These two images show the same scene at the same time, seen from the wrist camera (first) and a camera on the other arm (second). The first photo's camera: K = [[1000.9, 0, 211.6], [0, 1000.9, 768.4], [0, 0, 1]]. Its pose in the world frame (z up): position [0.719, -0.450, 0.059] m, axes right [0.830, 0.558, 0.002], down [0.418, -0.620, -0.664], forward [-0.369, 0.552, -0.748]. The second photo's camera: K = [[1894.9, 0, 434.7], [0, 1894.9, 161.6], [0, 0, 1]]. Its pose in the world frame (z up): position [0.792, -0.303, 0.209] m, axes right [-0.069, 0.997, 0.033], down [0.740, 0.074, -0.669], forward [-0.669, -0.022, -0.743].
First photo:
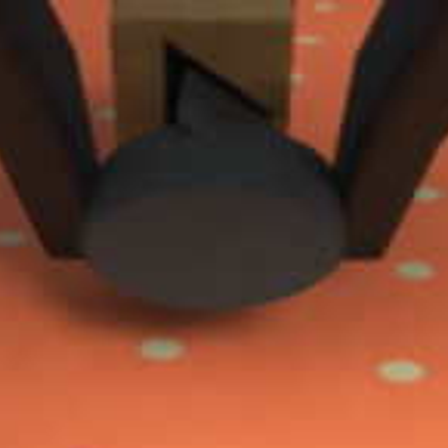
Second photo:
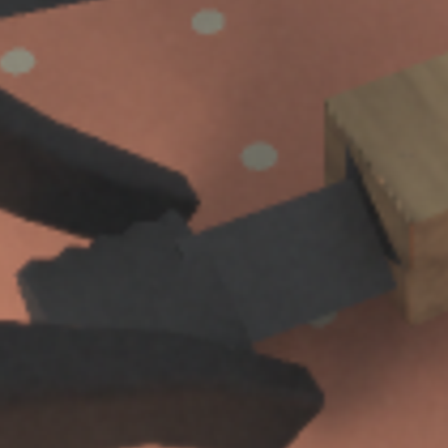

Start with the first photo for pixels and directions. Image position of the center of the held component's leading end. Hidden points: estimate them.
(220, 132)

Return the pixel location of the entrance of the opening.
(202, 115)

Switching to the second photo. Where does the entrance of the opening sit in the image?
(365, 214)

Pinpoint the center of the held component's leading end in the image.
(367, 239)

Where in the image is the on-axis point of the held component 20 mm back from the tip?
(229, 290)

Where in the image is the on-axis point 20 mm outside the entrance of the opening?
(229, 269)

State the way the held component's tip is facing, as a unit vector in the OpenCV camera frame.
[0.88, -0.32, 0.36]

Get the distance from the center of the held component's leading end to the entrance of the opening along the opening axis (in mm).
1.0

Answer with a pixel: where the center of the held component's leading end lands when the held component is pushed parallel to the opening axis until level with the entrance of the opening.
(374, 236)

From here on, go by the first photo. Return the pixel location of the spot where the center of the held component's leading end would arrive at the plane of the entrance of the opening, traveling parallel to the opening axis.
(220, 130)

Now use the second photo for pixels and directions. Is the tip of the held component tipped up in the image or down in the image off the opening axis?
down

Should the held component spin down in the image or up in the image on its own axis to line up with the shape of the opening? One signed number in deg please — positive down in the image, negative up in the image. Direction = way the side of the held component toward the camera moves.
0

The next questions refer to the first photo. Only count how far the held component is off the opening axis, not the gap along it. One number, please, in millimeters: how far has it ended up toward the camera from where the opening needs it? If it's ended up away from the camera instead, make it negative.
-1.8 mm
